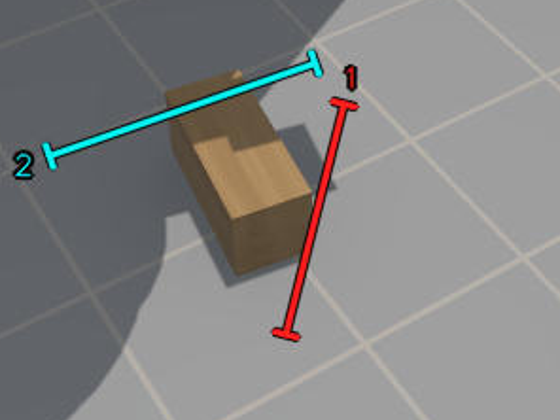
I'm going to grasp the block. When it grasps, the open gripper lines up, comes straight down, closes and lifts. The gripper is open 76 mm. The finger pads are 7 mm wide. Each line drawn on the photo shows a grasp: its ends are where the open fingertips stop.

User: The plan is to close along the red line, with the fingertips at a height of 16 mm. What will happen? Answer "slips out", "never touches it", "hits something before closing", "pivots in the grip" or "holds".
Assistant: slips out
